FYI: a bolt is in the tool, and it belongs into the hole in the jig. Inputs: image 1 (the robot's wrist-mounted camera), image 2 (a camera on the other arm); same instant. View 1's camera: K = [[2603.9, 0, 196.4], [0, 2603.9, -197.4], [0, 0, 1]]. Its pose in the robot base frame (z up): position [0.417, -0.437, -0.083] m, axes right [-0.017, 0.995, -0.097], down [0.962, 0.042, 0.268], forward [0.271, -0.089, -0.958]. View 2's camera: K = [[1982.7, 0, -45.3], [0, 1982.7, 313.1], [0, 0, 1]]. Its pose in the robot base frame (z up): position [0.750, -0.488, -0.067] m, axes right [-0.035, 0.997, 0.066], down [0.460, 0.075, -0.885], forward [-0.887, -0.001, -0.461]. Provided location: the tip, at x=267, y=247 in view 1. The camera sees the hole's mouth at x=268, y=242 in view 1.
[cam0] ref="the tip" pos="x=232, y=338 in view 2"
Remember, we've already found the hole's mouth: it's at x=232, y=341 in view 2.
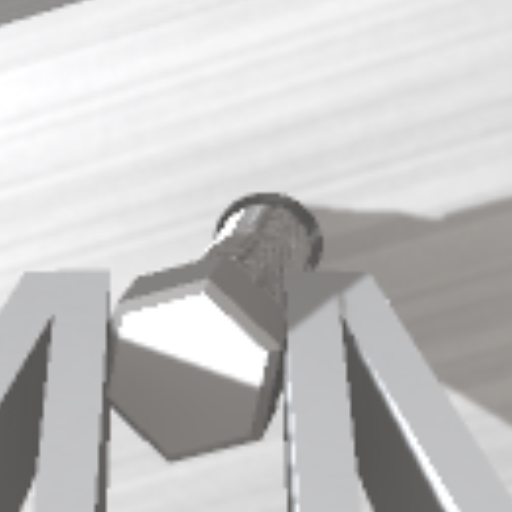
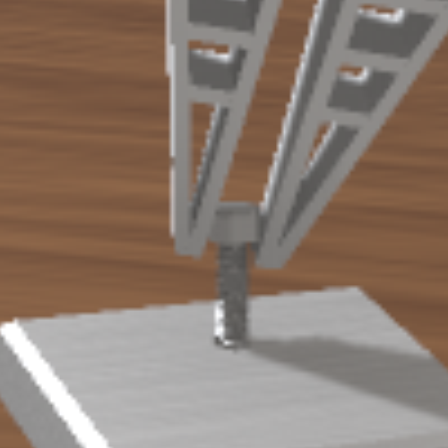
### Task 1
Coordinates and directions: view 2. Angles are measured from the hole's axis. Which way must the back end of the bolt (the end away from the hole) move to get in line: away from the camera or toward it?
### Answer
Toward it

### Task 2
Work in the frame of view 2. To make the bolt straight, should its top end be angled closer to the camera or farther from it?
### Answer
It should be angled closer to the camera.

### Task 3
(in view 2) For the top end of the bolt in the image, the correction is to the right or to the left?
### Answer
right
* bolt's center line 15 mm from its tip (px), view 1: x=212, y=333
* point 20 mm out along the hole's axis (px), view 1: x=237, y=429
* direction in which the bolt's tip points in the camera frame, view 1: [0.20, -0.11, 0.97]
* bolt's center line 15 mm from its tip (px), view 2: x=233, y=245
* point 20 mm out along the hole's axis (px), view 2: x=249, y=225
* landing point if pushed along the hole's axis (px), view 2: x=231, y=341
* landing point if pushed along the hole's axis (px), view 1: x=267, y=242

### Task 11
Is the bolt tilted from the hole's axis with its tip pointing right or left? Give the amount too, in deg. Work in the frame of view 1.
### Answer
7° right
